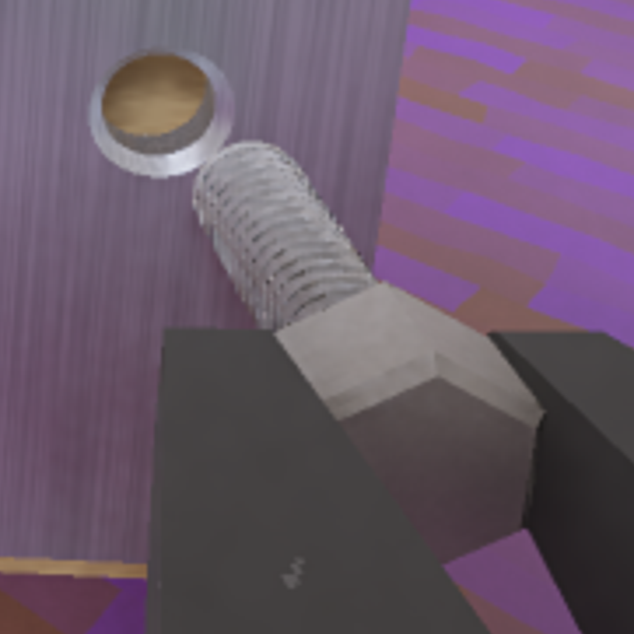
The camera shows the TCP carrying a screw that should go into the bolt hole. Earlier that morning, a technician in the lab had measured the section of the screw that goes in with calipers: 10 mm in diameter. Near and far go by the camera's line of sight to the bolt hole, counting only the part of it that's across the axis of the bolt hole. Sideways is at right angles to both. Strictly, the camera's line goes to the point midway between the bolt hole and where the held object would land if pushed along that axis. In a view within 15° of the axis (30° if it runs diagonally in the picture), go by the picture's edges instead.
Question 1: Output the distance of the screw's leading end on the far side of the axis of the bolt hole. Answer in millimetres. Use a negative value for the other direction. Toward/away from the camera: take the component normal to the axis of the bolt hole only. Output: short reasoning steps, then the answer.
Tip at [246, 189], bolt hole at [161, 112]
Gap along the axis ≈ 9.8 mm
Pushed straight in, it lands at [218, 133]
Its miss has a component of 41.5 px farther from the camera
Scale that way ≈ 9.5 px/mm
Offset = 41.5 / 9.5 = 4.4 mm
Final answer: 4.4
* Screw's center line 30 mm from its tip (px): [384, 415]
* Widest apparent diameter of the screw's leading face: 110 px
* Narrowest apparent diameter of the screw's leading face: 95 px
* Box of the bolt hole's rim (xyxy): [103, 60, 219, 163]
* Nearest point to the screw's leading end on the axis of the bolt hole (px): [185, 166]
